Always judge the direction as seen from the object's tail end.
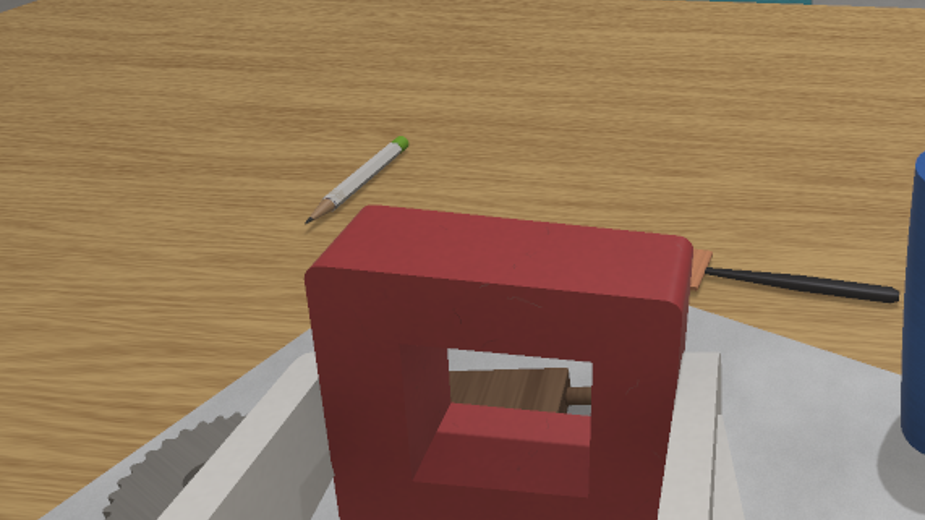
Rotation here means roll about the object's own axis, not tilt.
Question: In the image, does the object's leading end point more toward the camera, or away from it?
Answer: Away

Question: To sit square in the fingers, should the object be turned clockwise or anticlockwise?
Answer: Anticlockwise
